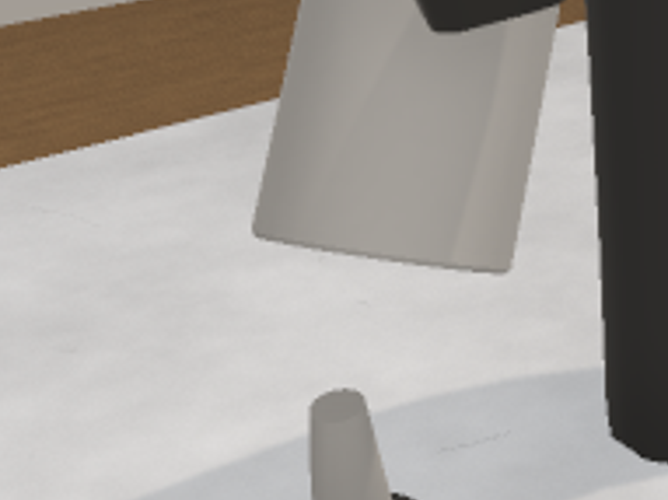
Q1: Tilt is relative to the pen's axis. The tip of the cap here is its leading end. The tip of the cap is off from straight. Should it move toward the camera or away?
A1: away
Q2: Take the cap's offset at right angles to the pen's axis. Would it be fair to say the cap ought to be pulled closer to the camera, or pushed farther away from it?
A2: pushed
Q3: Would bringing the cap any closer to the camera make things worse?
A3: Yes
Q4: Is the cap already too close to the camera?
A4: Yes
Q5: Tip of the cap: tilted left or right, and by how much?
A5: Left by 19°
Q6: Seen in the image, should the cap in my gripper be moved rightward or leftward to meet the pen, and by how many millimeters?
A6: Leftward, 4 mm
